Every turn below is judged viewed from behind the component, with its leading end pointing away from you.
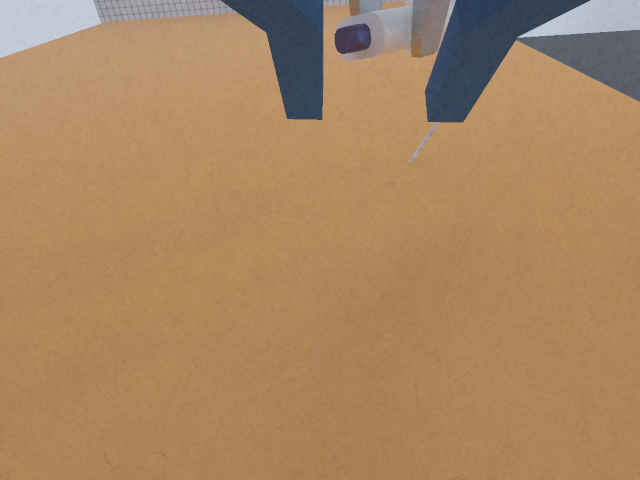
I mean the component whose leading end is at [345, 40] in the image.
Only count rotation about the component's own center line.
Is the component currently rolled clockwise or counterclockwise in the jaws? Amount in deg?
Clockwise, 12.2°
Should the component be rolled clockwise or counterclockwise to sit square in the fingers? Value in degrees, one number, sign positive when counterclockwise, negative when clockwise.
12.2
